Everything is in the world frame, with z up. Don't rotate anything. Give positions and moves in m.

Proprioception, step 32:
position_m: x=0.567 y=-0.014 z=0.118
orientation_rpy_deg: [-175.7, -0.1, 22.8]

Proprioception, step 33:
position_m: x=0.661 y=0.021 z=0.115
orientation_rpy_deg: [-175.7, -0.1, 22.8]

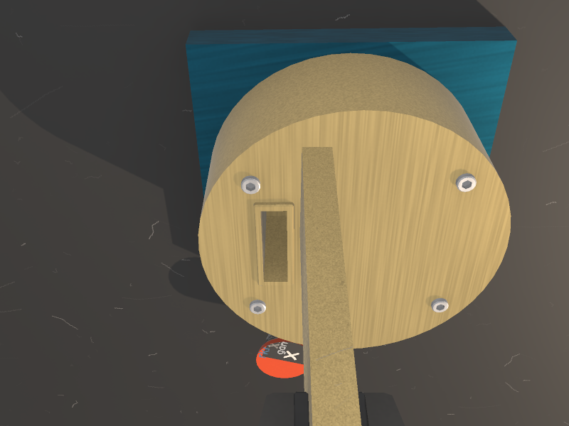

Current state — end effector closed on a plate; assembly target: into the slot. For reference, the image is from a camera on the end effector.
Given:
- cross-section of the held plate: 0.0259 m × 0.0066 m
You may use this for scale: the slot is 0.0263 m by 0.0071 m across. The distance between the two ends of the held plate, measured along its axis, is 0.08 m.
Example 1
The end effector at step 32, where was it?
x=0.567 y=-0.014 z=0.118
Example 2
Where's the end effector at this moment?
x=0.661 y=0.021 z=0.115
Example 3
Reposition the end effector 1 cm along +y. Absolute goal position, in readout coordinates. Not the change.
x=0.661 y=0.031 z=0.115
